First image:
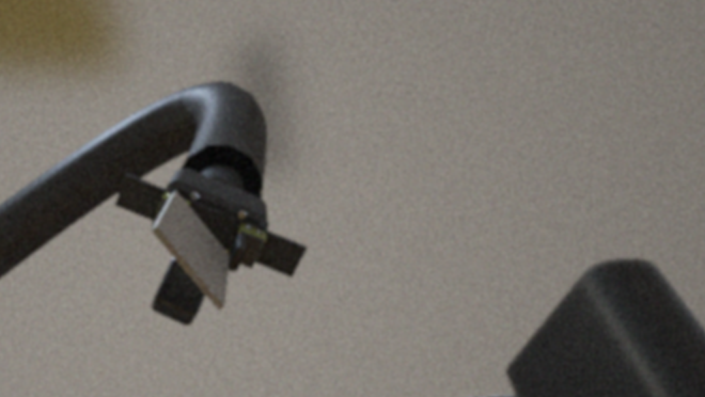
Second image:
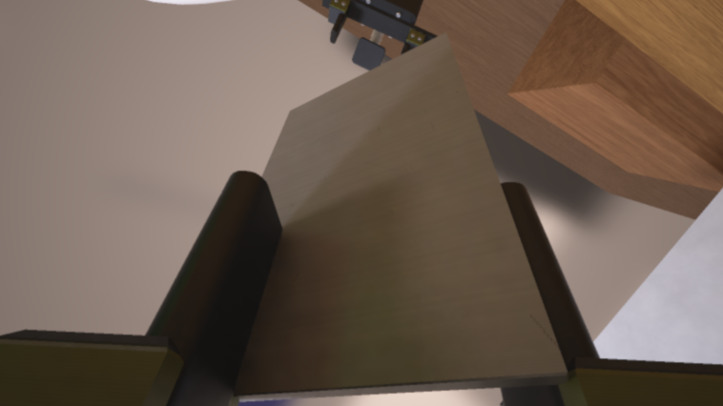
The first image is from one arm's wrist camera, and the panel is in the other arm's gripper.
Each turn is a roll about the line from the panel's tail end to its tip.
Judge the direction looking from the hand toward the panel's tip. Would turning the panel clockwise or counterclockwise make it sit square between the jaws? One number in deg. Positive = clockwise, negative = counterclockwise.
+29
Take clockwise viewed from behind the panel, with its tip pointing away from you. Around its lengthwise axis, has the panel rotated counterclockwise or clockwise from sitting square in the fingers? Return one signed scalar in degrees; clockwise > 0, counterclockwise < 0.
-29
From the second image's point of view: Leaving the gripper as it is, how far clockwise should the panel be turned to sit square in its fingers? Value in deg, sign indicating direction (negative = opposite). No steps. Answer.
+29
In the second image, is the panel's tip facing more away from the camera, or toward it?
Away
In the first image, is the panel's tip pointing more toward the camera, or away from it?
Toward
